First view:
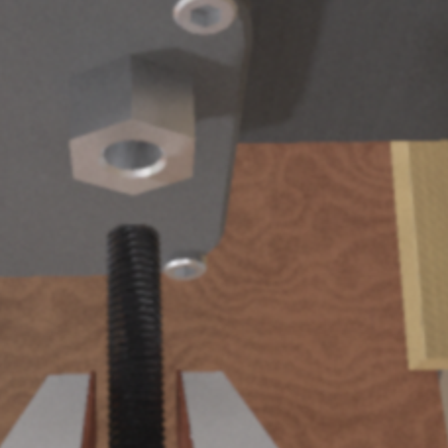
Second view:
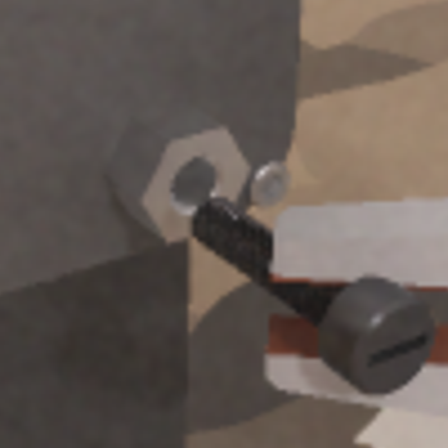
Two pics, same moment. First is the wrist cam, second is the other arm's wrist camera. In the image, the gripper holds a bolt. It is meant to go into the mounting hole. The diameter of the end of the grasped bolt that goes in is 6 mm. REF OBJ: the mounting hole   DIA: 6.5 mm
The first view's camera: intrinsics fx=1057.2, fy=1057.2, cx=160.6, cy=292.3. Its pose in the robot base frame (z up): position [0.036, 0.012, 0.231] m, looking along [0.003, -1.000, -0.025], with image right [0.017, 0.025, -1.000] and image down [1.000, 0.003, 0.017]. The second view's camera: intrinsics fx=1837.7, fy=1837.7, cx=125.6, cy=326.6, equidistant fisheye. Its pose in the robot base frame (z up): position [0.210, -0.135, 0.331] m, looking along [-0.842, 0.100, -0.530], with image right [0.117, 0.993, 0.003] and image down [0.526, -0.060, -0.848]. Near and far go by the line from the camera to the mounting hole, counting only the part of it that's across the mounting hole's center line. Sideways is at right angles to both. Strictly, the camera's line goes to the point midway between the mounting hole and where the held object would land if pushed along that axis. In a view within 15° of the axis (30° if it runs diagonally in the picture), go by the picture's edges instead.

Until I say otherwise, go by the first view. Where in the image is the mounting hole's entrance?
(132, 159)
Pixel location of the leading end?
(133, 235)
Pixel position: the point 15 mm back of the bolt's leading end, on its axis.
(135, 362)
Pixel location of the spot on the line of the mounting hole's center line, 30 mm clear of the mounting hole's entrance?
(137, 421)
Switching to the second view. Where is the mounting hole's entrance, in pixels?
(196, 185)
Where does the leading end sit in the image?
(209, 218)
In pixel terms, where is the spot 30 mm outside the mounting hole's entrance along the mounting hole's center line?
(355, 297)
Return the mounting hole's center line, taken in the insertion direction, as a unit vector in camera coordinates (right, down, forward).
[-0.53, -0.45, 0.72]
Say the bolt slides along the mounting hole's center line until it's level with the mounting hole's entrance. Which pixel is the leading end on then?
(172, 191)
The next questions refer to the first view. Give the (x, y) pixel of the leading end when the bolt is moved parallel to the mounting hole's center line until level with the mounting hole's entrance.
(132, 175)
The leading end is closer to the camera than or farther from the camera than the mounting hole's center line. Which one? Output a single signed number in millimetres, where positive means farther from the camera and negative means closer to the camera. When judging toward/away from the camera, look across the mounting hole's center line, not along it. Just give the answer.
3.4
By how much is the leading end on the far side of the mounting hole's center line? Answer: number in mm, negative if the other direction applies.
3.4
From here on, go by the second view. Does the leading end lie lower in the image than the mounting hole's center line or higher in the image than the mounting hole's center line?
lower
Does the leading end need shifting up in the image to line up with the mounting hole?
yes
